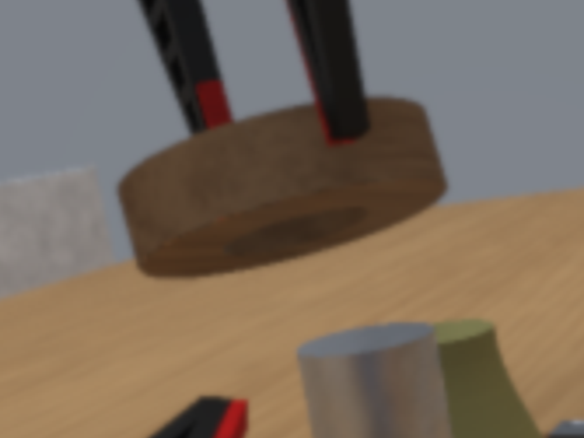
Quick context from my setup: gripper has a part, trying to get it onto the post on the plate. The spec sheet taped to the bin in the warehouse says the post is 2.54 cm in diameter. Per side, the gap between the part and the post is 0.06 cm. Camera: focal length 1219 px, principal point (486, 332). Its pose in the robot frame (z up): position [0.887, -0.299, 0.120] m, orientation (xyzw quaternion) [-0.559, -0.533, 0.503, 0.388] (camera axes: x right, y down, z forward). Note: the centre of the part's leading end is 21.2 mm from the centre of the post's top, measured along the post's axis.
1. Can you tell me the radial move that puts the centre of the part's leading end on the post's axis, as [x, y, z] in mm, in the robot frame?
[-3.0, 8.2, 0.0]

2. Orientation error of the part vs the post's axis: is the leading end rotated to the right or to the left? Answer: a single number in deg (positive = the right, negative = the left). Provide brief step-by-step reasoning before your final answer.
Leading end at (297, 231)
10 mm back along its center line: (281, 178)
If it were straight, that would be at (287, 175)
The difference has a component of 5.9 px to the left
At about 5.72 px/mm, that's 5.9 / 5.72 = 1.0 mm
Its tail end leans asin(1.0 / 10) = 6° that way, so its leading end points to the right
=> 6

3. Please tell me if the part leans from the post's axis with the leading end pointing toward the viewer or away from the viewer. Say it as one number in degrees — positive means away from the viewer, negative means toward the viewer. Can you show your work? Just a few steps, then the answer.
If it were straight, the part would be seen about 85° from end-on
It's seen about 101° from end-on
Its tail end leans 101 - 85 = 16° away from the viewer, so its leading end points toward the viewer
=> -16

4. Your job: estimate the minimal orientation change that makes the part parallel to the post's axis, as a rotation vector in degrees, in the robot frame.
[-9, 14, 0]
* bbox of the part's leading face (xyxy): [140, 178, 447, 279]
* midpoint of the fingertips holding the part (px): (293, 195)
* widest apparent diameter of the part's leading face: 320 px
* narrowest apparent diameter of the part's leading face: 59 px
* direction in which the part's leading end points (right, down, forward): [0.28, 0.96, -0.06]
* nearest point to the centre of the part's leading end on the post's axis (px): (345, 223)
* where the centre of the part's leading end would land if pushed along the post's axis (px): (318, 348)
